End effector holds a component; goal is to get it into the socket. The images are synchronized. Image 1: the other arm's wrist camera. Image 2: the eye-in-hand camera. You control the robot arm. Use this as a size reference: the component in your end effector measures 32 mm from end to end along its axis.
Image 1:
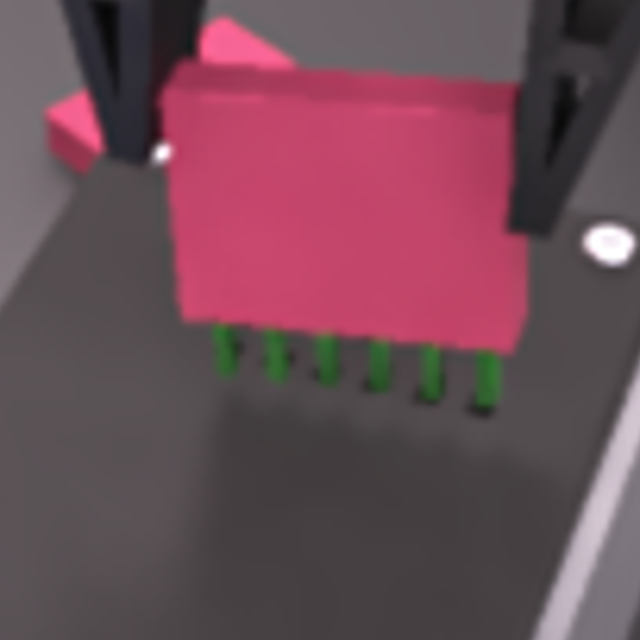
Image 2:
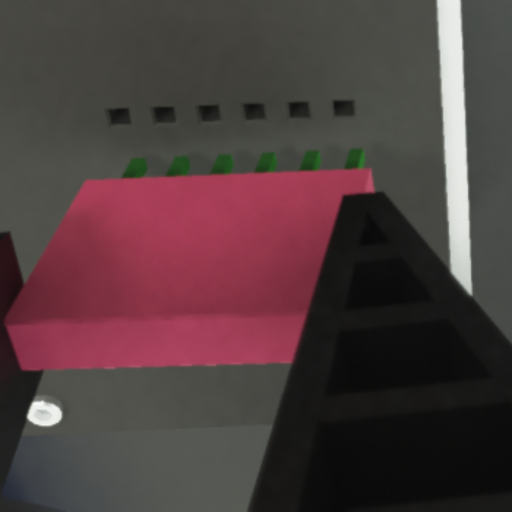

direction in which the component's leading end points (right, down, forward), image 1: [0.11, 0.81, 0.58]
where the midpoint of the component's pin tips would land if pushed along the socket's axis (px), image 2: [250, 143]
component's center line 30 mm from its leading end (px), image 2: [178, 329]
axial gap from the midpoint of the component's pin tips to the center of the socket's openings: 2.9 mm
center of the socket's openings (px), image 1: [353, 376]
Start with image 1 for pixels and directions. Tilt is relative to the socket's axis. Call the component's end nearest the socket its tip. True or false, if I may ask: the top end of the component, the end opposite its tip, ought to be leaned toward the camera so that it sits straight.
True
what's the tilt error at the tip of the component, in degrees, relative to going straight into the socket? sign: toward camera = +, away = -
+7°
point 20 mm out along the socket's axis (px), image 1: [357, 213]
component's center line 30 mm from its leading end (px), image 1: [340, 106]
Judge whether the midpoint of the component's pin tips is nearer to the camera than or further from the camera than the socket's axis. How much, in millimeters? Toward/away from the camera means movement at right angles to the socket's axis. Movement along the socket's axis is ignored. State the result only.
nearer, 4.6 mm
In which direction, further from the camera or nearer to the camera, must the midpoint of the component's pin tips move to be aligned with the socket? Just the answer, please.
further
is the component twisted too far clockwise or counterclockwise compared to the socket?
counterclockwise
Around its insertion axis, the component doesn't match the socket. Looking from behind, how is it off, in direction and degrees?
Counter-clockwise by 4°
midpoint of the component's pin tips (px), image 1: [355, 385]
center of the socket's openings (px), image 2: [231, 113]
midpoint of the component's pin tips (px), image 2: [247, 158]
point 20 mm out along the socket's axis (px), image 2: [208, 229]
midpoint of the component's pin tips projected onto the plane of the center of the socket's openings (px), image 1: [355, 408]
